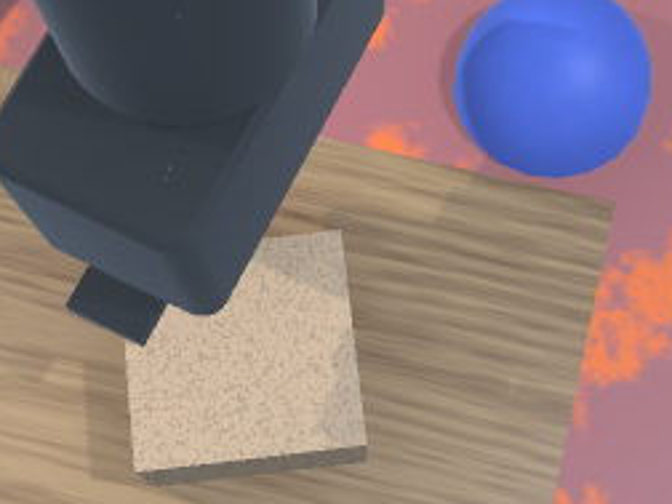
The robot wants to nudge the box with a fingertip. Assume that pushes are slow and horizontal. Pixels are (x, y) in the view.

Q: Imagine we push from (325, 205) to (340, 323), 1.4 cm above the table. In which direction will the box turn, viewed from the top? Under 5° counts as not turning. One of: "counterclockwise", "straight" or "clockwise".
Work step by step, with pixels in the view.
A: In the view, it goes mostly down.
The center of mass is at (245, 361).
The push's line passes right of the center of mass.
Pushing down, right of the center of mass, turns it clockwise.
Answer: clockwise
